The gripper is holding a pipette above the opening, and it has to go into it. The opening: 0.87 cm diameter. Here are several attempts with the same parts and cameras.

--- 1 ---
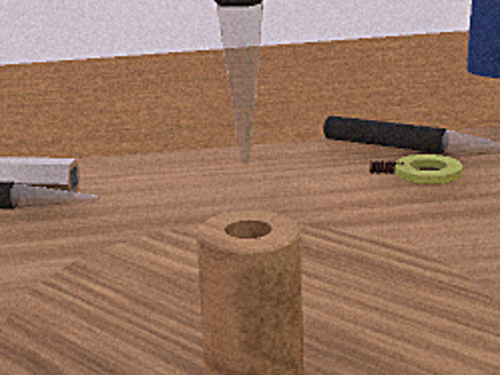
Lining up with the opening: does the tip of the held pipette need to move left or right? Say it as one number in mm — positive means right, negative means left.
0.0
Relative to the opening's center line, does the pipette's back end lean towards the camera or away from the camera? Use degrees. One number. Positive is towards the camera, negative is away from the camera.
0
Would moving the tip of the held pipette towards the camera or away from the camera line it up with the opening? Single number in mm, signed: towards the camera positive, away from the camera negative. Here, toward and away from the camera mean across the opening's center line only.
0.0

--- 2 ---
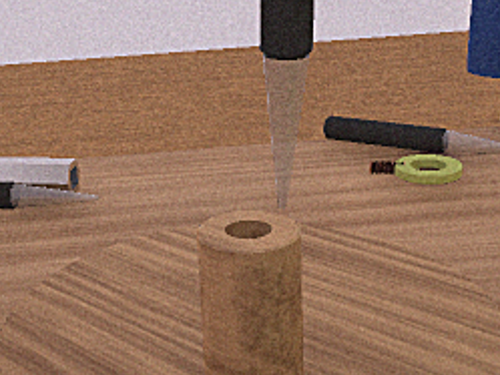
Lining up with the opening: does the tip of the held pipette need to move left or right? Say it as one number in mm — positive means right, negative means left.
-6.3
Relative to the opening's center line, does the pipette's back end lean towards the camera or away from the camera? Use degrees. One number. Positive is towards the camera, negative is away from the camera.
2

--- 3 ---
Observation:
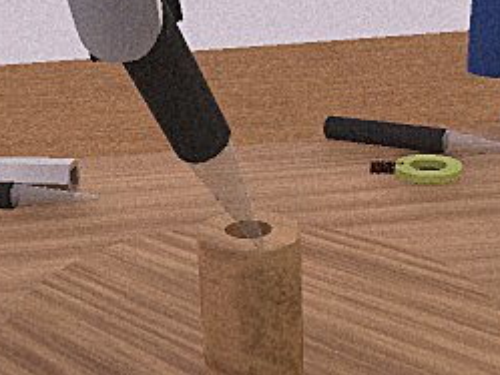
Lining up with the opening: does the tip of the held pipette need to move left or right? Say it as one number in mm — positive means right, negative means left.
-2.1
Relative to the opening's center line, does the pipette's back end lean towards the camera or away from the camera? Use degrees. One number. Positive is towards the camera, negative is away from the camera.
31
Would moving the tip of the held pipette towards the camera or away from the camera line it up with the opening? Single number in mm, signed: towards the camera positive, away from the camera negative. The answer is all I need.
-8.9

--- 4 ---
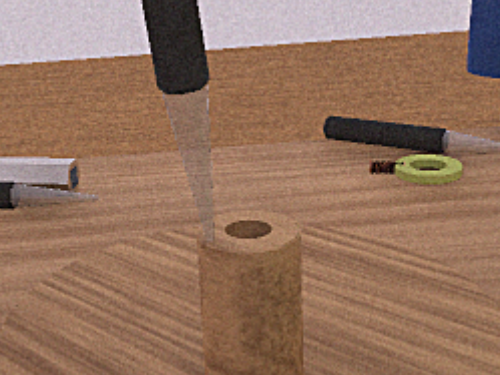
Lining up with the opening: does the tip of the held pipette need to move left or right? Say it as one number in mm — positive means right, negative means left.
6.9
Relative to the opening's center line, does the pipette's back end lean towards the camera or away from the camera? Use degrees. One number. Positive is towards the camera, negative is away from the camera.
1
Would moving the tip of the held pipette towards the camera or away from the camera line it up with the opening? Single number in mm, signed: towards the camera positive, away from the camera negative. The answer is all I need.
-4.6

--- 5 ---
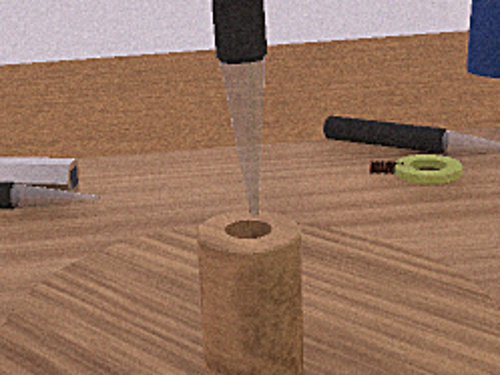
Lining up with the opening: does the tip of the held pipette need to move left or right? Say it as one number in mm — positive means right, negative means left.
-1.2
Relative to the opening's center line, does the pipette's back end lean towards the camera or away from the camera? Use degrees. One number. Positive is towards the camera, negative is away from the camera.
-5
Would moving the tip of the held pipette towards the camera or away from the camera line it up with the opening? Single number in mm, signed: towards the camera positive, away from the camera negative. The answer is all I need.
0.6

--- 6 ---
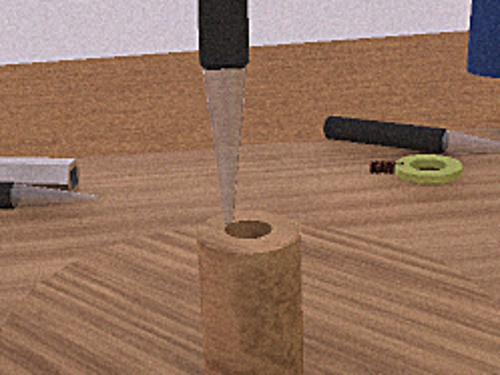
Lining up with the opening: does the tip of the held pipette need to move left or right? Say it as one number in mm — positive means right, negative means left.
3.6
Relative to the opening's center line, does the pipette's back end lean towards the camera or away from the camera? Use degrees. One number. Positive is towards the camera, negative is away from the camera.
-11
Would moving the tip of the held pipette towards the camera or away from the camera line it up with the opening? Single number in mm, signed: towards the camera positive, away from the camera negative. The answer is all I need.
0.4

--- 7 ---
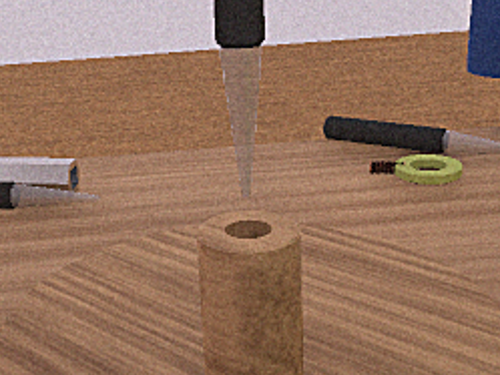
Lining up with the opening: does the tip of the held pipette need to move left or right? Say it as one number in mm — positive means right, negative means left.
0.2
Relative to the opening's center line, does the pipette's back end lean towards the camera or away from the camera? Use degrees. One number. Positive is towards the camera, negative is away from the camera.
-5
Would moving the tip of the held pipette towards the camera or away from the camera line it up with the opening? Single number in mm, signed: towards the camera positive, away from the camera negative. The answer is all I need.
6.2

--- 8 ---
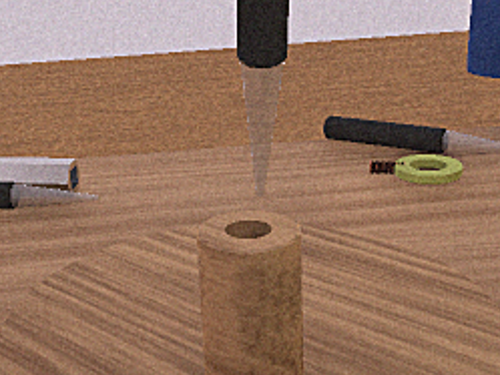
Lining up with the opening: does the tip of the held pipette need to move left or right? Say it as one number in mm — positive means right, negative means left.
-2.5
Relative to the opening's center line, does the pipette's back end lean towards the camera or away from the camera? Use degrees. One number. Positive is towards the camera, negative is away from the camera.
11
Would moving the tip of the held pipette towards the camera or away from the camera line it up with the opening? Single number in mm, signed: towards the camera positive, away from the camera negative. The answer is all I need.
12.2
